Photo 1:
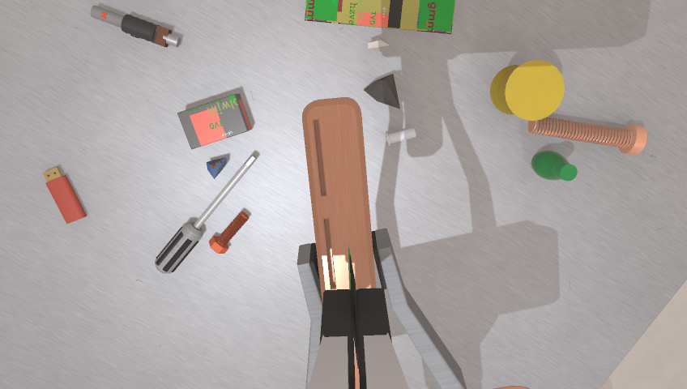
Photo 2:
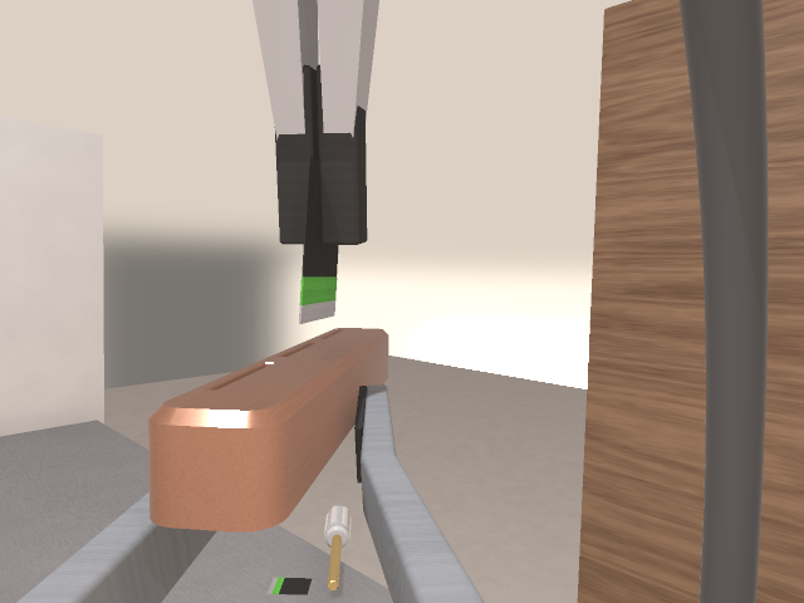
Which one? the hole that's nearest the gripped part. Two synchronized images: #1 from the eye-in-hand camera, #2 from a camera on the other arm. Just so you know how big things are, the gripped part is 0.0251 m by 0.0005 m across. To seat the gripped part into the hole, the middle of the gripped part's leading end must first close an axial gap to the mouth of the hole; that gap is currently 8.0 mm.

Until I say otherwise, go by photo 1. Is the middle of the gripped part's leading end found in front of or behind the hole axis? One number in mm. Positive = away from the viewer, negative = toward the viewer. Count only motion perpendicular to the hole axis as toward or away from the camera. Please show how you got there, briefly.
Photo 1: leading end at (349, 279), hole at (329, 254)
Photo 2: leading end at (318, 319), hole at (300, 348)
Let g be the gap along the axis, d the offset away from photo 1's camera, and s the offset to the right in photo 1
s ≈ 7.4 mm
In photo 1 it looks 7.7 mm out along the axis: 0.34 g + 0.94 d - 0.06 s = 7.7
In photo 2 it looks 6.7 mm out along the axis: 0.99 g - 0.13 d - 0.06 s = 6.7
Solving: g = 8.0 mm, d = 5.8 mm
=> 5.8

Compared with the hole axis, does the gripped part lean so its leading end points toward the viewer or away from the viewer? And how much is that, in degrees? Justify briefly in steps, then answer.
Leading end at (349, 279)
30 mm back along its center line: (355, 319)
If it were straight, that would be at (349, 320)
The difference has a component of 1.0 px toward the viewer
At about 3.24 px/mm, that's 1.0 / 3.24 = 0.3 mm
Its back end leans asin(0.3 / 30) = 1° that way, so its leading end points away from the viewer
=> 1° away

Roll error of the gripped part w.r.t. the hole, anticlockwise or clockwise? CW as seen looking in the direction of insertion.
clockwise

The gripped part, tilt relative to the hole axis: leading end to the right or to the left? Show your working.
Leading end at (349, 279)
30 mm back along its center line: (355, 319)
If it were straight, that would be at (349, 320)
The difference has a component of 5.8 px to the right
At about 3.52 px/mm, that's 5.8 / 3.52 = 1.6 mm
Its back end leans asin(1.6 / 30) = 3° that way, so its leading end points to the left
=> left
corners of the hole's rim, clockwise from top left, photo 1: (323, 219), (328, 218), (335, 288), (331, 288)
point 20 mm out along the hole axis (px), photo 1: (327, 275)
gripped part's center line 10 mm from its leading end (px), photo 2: (321, 276)
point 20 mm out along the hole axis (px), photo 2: (300, 267)
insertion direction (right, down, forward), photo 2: [-0.01, 1.00, 0.05]
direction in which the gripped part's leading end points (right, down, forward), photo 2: [-0.07, 1.00, 0.06]
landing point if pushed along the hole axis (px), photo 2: (318, 353)
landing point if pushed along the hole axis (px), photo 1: (349, 270)

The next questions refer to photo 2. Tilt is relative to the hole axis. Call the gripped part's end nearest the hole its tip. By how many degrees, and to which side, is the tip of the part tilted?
3° to the left
